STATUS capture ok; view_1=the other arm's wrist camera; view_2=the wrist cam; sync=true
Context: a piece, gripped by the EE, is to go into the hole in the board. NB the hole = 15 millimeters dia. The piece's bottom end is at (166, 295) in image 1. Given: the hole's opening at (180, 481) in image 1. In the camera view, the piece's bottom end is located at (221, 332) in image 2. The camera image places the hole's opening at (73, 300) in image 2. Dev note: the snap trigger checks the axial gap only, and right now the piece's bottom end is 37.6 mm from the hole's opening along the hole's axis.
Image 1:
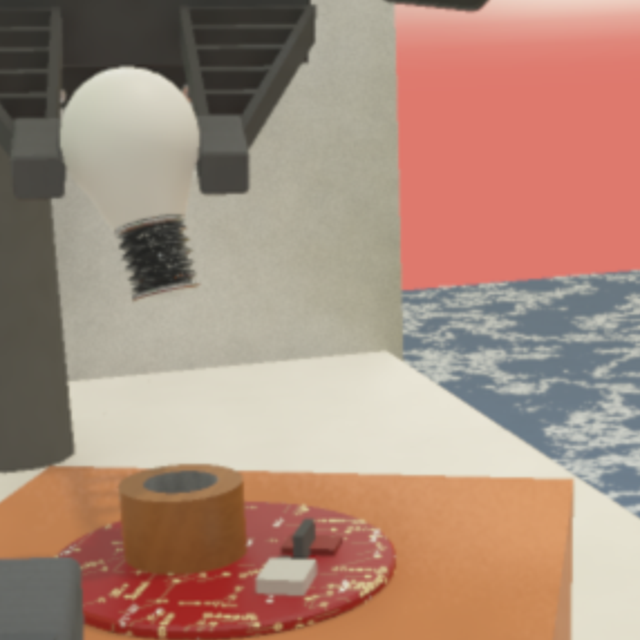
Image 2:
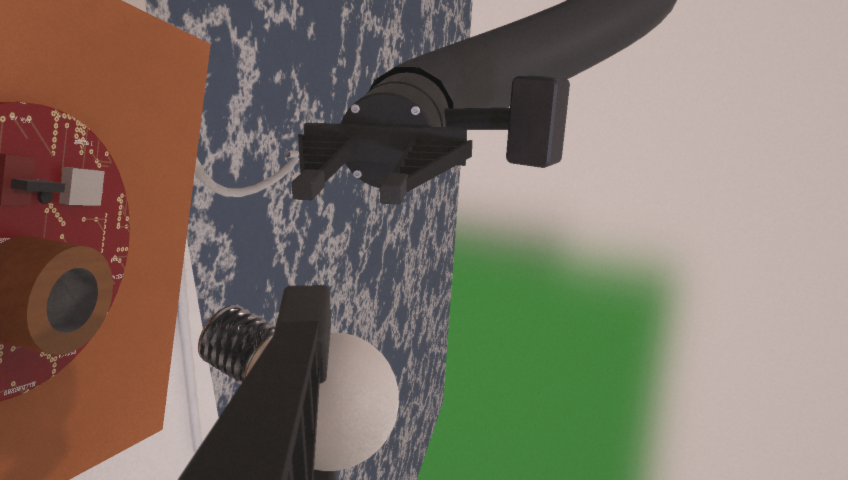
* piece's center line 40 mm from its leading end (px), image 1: (118, 89)
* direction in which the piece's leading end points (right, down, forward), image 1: [0.22, 0.97, 0.05]
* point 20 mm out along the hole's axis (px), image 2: (150, 316)
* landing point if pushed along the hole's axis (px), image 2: (73, 300)
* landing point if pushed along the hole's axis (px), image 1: (181, 481)
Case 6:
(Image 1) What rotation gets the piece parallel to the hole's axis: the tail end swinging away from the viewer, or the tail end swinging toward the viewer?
toward
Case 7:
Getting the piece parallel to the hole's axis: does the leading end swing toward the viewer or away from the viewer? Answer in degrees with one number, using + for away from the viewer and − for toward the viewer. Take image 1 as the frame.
15.2
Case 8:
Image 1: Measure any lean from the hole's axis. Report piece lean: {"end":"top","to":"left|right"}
{"end":"top","to":"left"}
